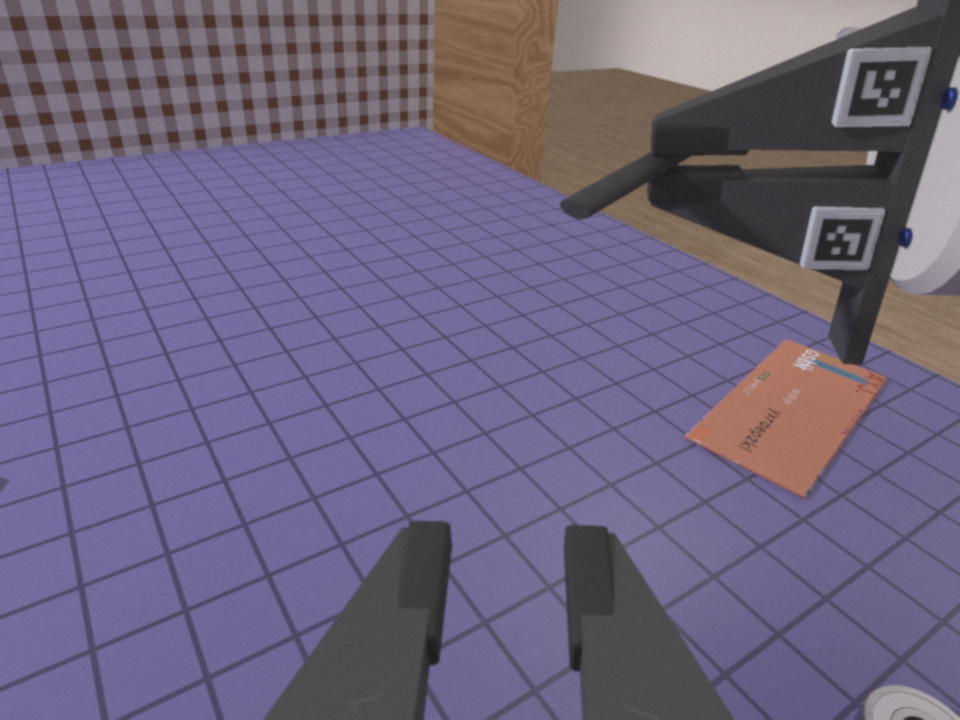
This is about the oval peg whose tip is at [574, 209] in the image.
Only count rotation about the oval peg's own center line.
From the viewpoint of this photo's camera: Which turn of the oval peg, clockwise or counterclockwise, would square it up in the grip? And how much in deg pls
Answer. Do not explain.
counterclockwise, 4°
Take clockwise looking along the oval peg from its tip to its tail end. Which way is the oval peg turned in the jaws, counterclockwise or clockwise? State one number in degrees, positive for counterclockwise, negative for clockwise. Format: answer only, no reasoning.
-4
